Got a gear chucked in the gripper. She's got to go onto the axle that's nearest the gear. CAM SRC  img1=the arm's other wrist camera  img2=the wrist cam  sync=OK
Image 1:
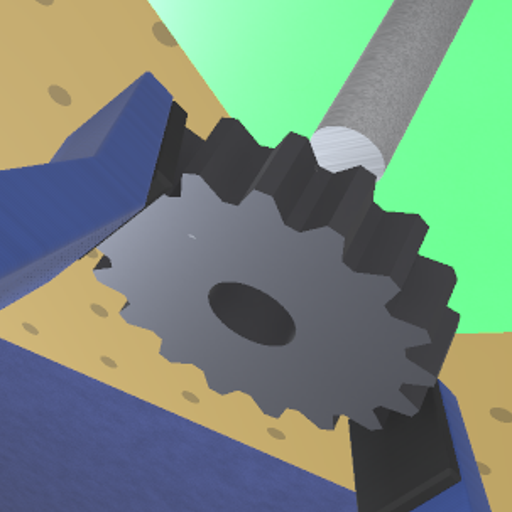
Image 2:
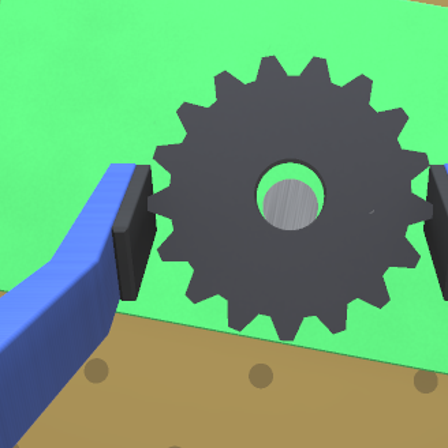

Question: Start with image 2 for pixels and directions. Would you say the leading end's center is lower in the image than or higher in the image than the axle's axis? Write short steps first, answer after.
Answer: Leading end at (290, 196), axle at (290, 206)
Gap along the axis ≈ 17.6 mm
Pushed straight on, it lands at (290, 199)
Its miss has a component of 7.4 px toward the top of the picture
Scale that way ≈ 5.38 px/mm
Offset = 7.4 / 5.38 = 1.4 mm
=> Higher

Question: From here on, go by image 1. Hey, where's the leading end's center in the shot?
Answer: (283, 258)

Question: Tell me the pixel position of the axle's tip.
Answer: (346, 157)

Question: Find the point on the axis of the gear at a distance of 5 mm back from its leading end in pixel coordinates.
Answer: (265, 290)

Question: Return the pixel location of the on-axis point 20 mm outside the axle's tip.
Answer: (282, 271)

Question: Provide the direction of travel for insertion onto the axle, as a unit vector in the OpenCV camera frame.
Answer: [0.41, -0.68, 0.60]

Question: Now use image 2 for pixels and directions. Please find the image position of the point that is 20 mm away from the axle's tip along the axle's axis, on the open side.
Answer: (290, 204)

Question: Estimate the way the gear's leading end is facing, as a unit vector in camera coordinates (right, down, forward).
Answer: [0.00, 0.11, 0.99]

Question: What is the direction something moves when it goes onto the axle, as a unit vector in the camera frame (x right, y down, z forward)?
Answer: [0.00, 0.11, 0.99]

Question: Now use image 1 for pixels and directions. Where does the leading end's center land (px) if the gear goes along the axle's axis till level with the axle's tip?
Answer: (339, 160)

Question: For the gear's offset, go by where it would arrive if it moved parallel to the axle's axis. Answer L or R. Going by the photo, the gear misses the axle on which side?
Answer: L

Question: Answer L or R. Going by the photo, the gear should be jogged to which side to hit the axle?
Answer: R
